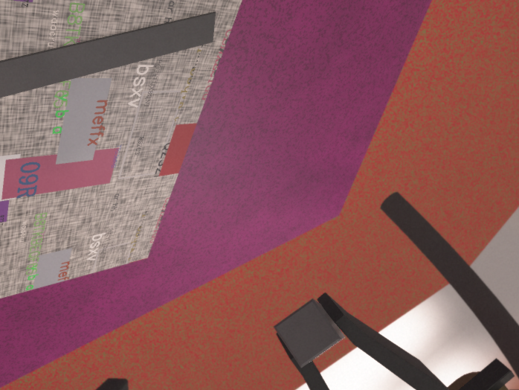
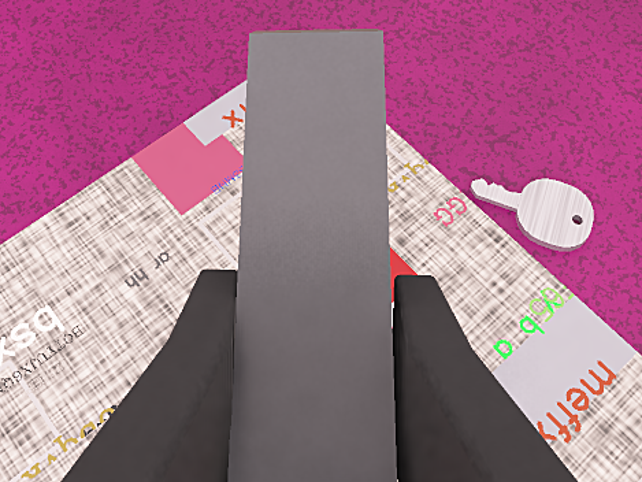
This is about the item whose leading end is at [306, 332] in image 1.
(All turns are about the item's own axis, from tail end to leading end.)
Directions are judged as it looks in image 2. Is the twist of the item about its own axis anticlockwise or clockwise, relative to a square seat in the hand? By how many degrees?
anticlockwise, 4 degrees

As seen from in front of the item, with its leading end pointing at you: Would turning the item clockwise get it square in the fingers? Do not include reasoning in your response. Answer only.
no

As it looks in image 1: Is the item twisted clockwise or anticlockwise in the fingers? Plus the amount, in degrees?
clockwise, 4 degrees

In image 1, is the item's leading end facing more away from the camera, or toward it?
toward
